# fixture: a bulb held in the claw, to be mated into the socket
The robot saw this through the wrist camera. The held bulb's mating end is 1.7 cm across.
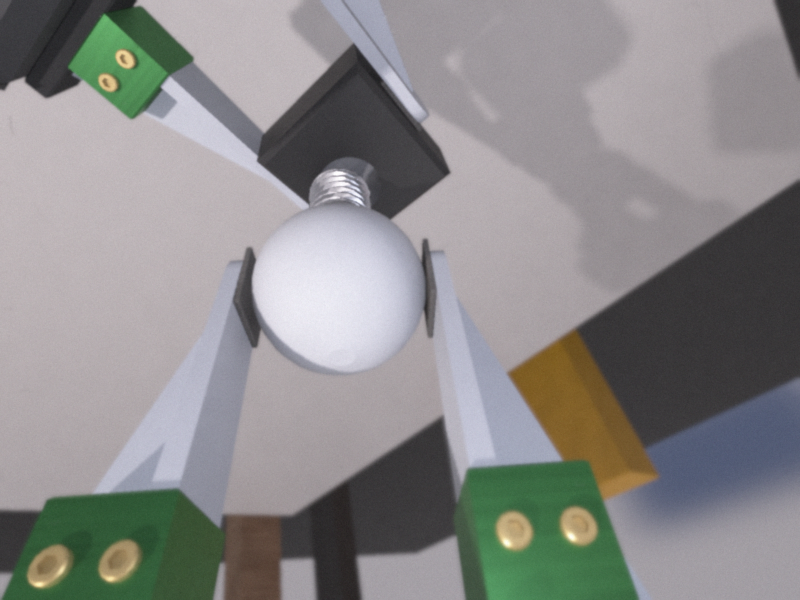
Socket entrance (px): (349, 187)
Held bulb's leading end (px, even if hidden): (339, 193)
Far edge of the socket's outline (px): (351, 213)
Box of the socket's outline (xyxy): [317, 157, 381, 213]
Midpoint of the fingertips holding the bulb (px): (341, 267)
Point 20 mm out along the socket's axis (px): (353, 227)
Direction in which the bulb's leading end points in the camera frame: [-0.10, -0.72, 0.69]
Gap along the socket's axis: 0.29 cm
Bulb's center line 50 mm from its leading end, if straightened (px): (348, 322)
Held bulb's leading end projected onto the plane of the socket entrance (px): (339, 188)
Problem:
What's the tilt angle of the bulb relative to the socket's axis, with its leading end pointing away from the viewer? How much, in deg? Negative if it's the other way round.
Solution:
-2
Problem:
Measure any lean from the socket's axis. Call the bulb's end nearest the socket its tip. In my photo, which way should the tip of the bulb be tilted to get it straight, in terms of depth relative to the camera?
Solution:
Away from the camera
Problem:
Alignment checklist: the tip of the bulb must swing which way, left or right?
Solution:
left
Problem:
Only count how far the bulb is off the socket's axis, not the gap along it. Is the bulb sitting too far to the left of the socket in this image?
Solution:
Yes
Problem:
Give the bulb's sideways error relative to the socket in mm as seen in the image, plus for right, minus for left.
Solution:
-2.9 mm
